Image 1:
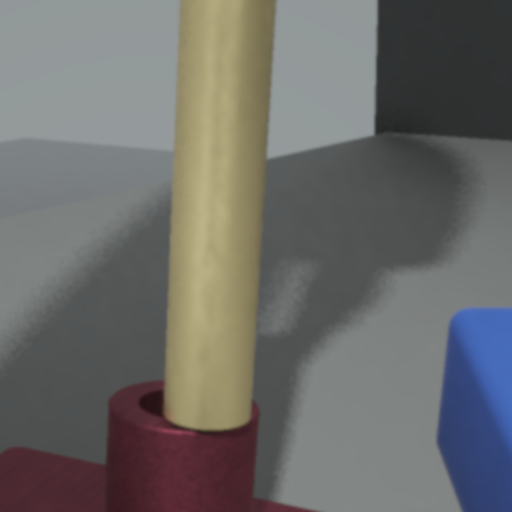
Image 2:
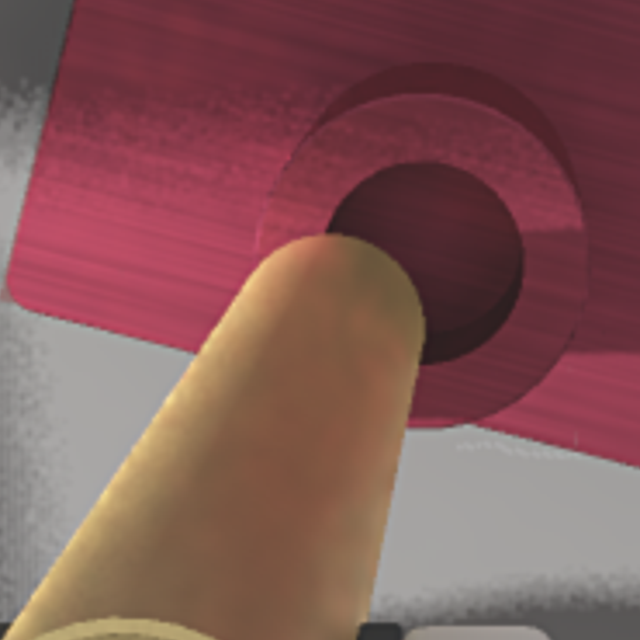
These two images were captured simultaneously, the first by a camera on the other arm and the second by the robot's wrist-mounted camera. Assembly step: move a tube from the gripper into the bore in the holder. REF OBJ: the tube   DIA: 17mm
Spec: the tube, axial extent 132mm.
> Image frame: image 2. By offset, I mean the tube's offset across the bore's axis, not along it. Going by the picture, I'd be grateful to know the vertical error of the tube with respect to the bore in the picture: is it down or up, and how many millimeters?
Down, 5.7 mm
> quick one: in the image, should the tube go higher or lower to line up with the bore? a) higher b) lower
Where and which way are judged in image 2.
a
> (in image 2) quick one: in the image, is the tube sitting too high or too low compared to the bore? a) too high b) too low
b
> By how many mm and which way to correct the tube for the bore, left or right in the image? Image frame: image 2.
8.3 mm right
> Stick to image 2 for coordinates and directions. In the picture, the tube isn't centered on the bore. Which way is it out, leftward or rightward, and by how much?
Leftward, 8.3 mm
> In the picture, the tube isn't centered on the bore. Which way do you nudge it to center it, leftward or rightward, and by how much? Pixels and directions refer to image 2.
Rightward, 8.3 mm
